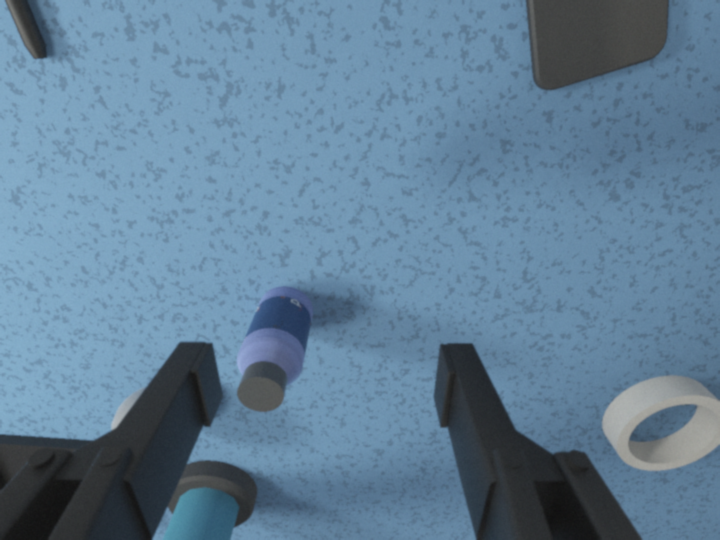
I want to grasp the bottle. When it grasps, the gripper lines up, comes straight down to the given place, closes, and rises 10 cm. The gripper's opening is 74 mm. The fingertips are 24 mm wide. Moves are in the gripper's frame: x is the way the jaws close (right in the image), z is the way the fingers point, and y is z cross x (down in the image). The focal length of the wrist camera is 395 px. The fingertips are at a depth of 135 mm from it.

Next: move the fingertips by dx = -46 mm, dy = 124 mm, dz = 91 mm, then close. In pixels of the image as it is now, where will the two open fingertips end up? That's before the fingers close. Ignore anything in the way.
(221, 418) and (328, 419)

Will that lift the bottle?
No.
